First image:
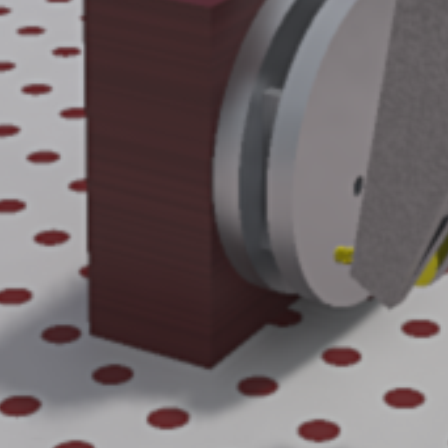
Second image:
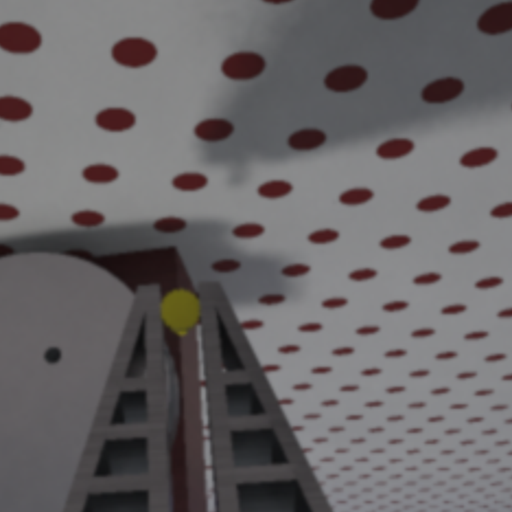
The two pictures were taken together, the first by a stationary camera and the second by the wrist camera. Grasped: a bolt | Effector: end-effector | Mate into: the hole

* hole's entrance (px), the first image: (358, 186)
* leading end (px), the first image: (338, 254)
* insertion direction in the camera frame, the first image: [-0.90, -0.16, 0.41]
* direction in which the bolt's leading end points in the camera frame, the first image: [-0.80, 0.00, 0.60]
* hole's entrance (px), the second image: (52, 355)
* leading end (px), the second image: (181, 327)
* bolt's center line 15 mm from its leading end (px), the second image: (180, 313)
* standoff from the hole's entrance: 13.0 mm
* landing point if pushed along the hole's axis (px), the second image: (193, 349)
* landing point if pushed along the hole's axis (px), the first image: (273, 238)
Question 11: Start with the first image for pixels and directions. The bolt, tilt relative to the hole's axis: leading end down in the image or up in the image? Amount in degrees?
Hard to tell from this view: probably between 21.0° up and 15.0° down. A closer look or another angle would help.
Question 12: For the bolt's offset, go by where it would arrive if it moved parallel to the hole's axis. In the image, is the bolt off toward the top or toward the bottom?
Bottom
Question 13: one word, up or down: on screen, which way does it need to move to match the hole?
up
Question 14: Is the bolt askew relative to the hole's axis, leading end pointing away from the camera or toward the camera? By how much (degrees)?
Unclear from this view: somewhere between 16.0° toward and 23.0° away. I'd look again from closer, or from another side.
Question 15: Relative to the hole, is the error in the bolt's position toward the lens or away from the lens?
Toward the lens
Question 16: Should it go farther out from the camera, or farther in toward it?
Farther out from the camera, 28.5 mm.
